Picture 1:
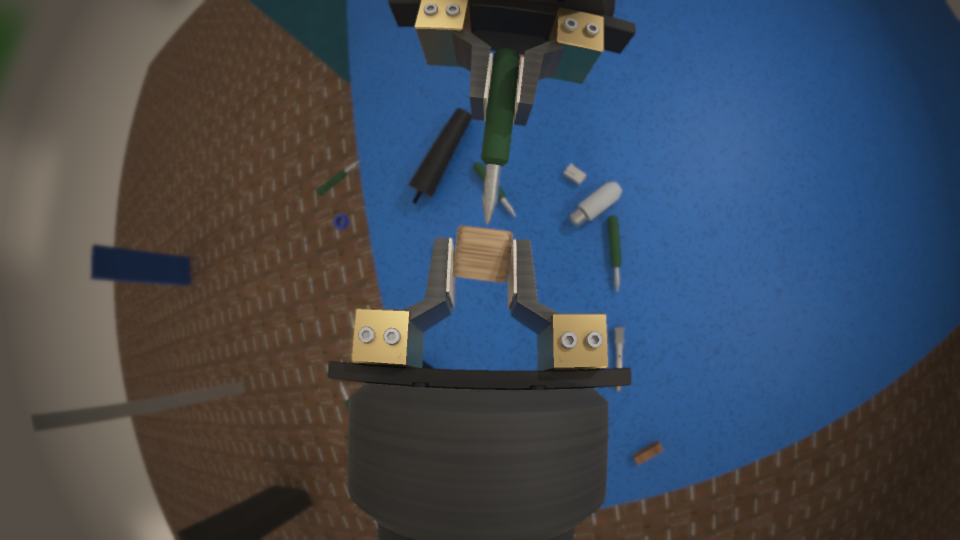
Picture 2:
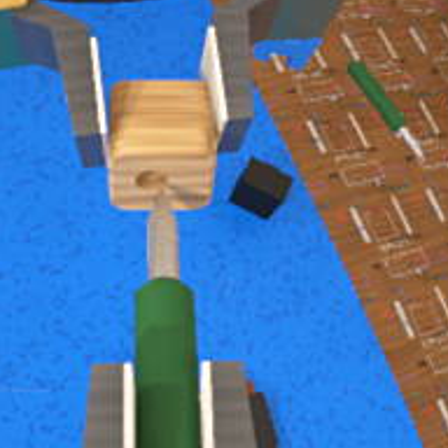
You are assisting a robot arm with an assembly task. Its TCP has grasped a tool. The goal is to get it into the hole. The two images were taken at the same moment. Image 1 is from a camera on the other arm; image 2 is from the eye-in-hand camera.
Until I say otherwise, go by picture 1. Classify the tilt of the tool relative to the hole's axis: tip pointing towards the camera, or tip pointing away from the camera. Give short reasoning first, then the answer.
Tip at (487, 224)
50 mm back along its center line: (502, 93)
If it were straight, that would be at (503, 96)
The difference has a component of 3.7 px towards the camera
At about 1.06 px/mm, that's 3.7 / 1.06 = 3.5 mm
Its tail end leans asin(3.5 / 50) = 4° that way, so its tip points away from the camera
Answer: Away
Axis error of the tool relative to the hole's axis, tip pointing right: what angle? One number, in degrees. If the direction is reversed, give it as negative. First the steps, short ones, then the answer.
Tip at (487, 224)
50 mm back along its center line: (502, 93)
If it were straight, that would be at (503, 96)
The difference has a component of 0.9 px left
At about 2.66 px/mm, that's 0.9 / 2.66 = 0.3 mm
Its tail end leans asin(0.3 / 50) = 0° that way
Answer: 0
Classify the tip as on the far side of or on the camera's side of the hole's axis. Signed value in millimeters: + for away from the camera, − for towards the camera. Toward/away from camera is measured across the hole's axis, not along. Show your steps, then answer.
Picture 1: tip at (487, 224), hole at (491, 229)
Picture 2: tip at (160, 188), hole at (151, 180)
Let g be the gap along the axis, d the offset away from picture 1's camera, and s the offset to the right in picture 1
s ≈ -1.7 mm
In picture 1 it looks 1.9 mm out along the axis: 1.0 g - 0.04 d = 1.9
In picture 2 it looks 1.5 mm out along the axis: 0.8 g + 0.6 d + 0.01 s = 1.5
Solving: g = 1.9 mm, d = 0.0 mm
Answer: 0.0
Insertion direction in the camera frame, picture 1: [-0.12, 0.99, 0.08]
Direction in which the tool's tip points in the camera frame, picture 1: [-0.12, 0.98, 0.15]
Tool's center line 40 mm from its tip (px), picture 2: (167, 385)
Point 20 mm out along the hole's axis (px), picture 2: (152, 274)
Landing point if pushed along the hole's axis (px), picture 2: (160, 180)
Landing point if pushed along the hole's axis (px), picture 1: (486, 229)
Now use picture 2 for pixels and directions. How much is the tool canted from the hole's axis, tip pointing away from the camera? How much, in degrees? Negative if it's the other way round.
4
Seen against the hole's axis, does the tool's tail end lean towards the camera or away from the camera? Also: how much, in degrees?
Towards, 4 degrees
